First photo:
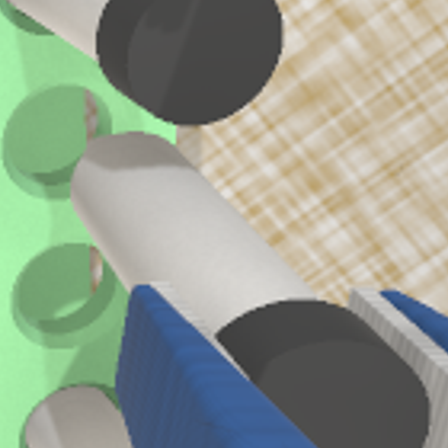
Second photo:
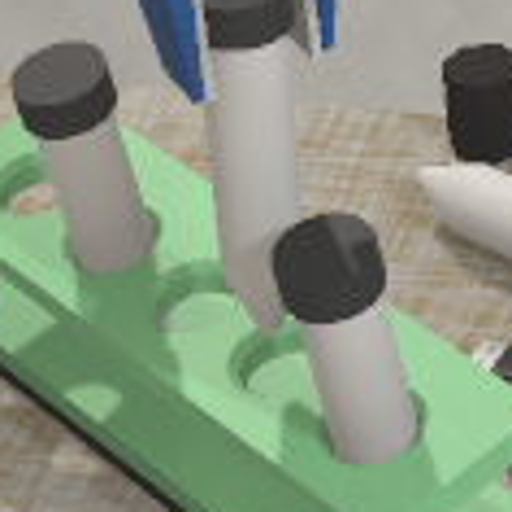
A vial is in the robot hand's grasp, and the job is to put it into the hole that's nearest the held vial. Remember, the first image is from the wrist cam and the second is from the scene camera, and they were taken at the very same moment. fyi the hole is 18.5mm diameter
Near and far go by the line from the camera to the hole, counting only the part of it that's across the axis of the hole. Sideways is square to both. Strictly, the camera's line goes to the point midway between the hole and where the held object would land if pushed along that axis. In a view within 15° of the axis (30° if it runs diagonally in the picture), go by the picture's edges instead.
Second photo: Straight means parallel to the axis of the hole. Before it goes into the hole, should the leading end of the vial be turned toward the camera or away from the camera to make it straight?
away
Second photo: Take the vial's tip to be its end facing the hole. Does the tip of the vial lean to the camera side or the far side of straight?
It leans to the camera side, by 3°.
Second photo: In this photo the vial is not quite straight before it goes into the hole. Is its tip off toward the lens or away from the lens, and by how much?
Toward the lens, 3°
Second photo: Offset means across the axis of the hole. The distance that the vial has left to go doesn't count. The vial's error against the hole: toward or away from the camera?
Toward
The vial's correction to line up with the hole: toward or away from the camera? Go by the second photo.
Away
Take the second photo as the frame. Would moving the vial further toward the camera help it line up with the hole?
No
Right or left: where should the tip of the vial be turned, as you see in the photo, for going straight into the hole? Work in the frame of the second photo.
right
